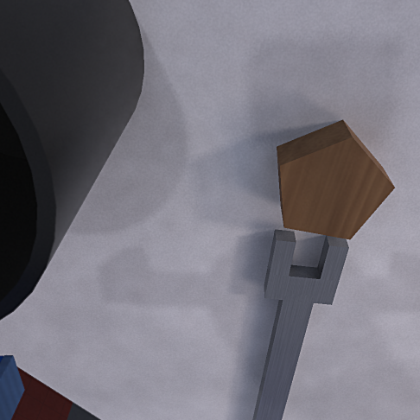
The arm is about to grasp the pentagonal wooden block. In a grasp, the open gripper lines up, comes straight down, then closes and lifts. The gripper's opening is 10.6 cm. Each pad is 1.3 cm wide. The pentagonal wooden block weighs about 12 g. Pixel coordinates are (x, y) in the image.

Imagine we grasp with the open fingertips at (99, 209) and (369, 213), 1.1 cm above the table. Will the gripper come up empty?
Yes.
